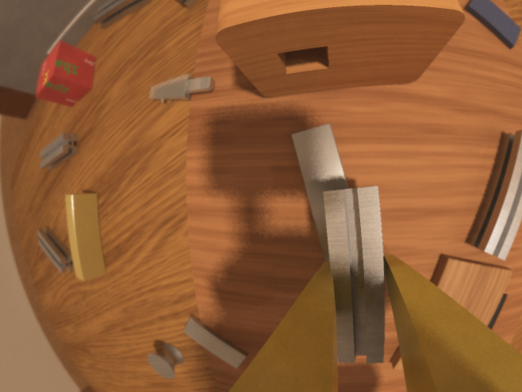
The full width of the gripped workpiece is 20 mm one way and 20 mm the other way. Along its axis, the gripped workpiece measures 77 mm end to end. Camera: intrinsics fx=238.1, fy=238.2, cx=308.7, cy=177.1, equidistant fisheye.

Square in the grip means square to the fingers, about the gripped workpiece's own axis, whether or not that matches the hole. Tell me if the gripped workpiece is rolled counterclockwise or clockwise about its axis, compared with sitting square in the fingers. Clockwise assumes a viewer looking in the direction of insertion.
counterclockwise

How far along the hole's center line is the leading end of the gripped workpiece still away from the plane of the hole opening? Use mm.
56.6 mm

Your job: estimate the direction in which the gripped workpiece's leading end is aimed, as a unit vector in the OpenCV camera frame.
[-0.10, -0.99, 0.06]

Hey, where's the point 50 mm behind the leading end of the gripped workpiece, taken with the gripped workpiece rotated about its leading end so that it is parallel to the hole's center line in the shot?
(361, 301)

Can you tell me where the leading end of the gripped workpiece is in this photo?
(353, 188)

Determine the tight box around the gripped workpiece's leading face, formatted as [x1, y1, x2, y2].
[323, 185, 378, 191]

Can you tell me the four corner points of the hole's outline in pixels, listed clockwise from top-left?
(276, 53), (327, 46), (329, 68), (286, 74)

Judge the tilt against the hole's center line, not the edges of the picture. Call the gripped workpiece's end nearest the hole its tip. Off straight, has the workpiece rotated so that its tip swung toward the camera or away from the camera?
Away from the camera

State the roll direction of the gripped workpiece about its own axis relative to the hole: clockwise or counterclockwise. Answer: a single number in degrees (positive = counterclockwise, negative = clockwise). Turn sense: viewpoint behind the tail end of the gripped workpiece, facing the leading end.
11

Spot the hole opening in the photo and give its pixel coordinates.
(305, 61)

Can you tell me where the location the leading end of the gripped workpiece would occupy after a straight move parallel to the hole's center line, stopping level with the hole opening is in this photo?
(335, 58)

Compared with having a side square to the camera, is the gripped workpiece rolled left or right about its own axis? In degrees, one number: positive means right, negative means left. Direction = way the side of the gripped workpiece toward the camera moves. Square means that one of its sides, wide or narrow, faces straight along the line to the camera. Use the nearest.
-7

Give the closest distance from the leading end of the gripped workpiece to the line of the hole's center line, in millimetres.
13.5 mm
